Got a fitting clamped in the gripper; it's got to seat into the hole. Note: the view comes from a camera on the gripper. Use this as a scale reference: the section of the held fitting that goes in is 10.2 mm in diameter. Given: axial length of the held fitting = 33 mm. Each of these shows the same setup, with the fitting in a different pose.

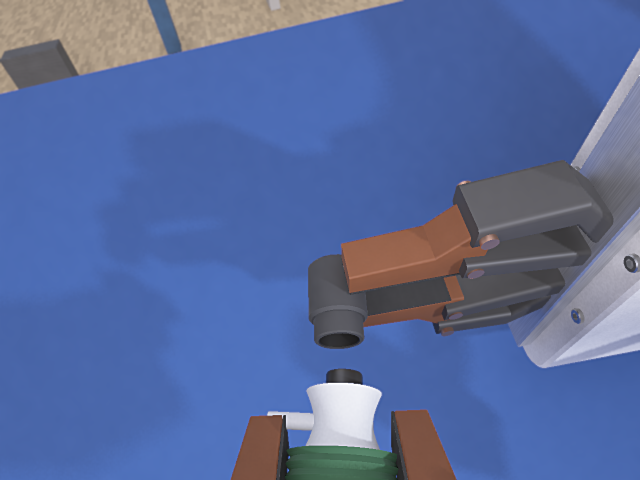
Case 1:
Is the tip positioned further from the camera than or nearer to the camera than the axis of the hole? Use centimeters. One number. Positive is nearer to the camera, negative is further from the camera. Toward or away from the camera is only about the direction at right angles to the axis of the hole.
-0.18
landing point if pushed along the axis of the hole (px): (342, 343)

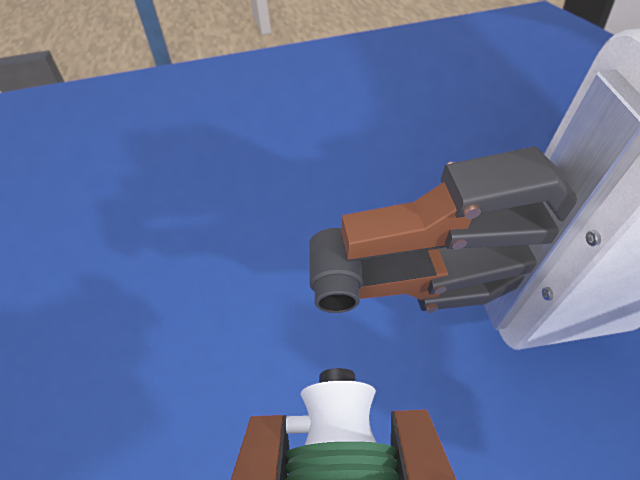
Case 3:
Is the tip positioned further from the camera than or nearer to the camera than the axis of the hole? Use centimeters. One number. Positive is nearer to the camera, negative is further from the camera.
0.32
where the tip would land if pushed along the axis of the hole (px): (333, 298)

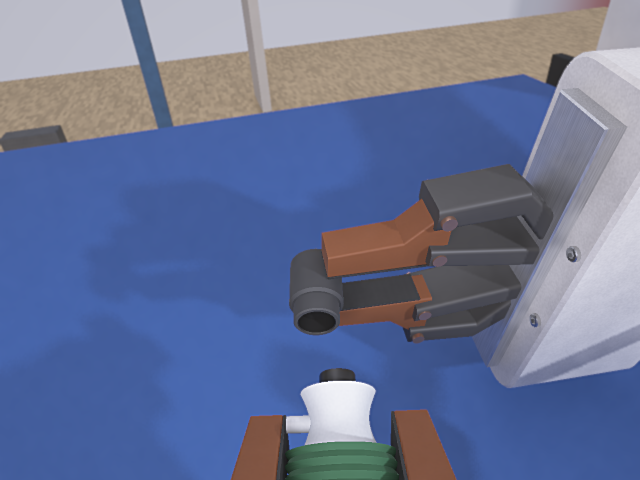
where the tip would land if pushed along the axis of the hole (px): (334, 322)

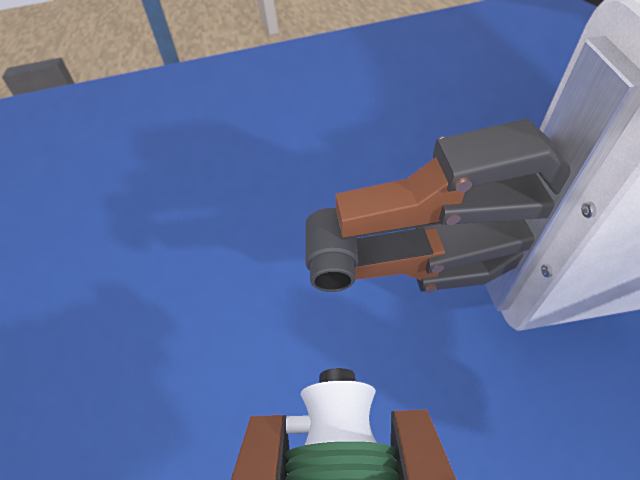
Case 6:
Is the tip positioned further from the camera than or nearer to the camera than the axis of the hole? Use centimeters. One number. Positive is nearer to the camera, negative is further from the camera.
0.00
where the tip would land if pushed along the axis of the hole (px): (332, 281)

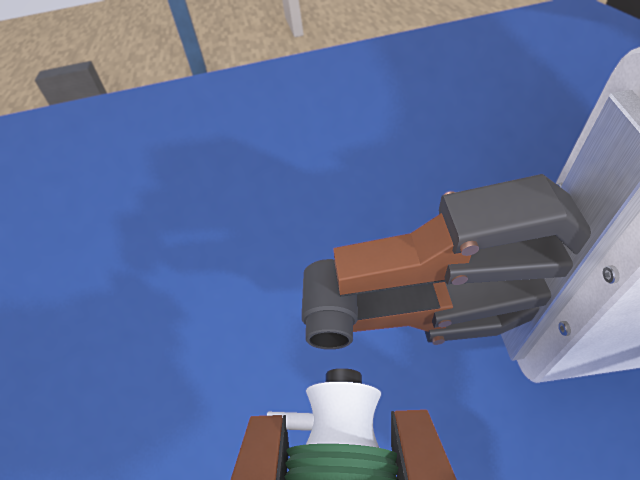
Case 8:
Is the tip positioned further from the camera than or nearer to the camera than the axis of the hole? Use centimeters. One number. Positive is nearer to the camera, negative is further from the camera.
0.35
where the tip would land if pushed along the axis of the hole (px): (343, 336)

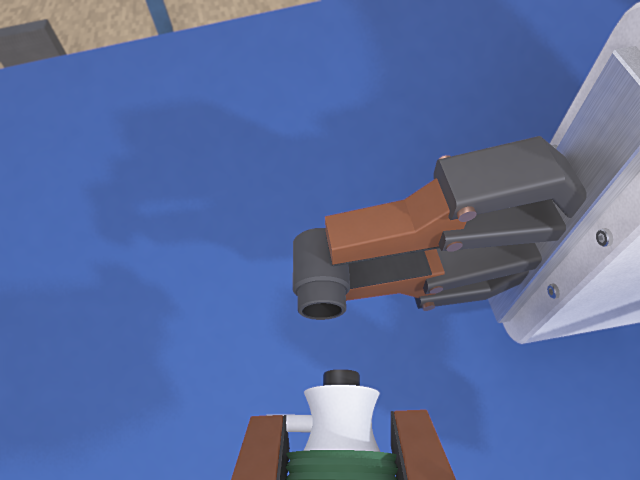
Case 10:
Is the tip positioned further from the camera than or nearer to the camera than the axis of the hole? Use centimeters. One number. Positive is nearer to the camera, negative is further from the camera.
-0.20
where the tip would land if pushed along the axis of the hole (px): (338, 313)

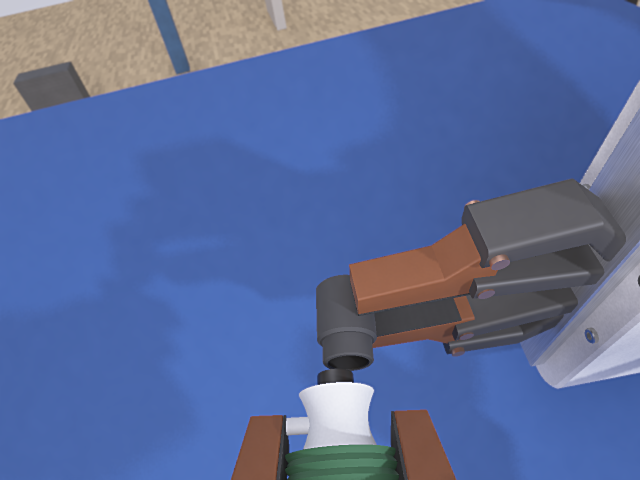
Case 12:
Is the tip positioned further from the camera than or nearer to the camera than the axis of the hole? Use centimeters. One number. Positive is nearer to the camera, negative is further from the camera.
-0.03
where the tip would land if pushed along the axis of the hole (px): (334, 364)

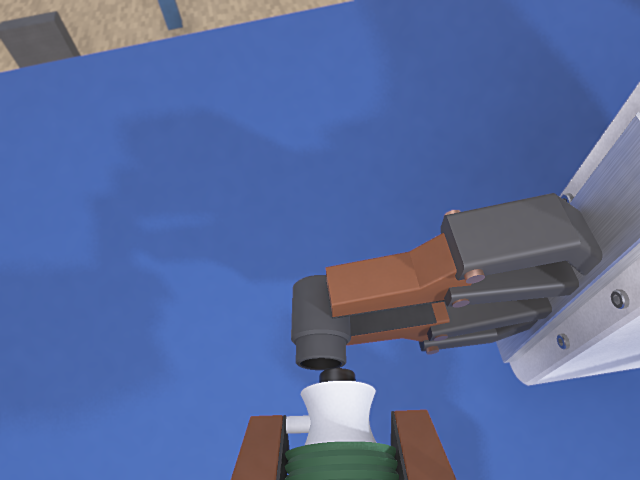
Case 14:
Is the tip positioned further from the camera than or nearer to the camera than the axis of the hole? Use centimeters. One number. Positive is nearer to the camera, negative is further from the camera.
-0.01
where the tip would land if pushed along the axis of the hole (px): (336, 364)
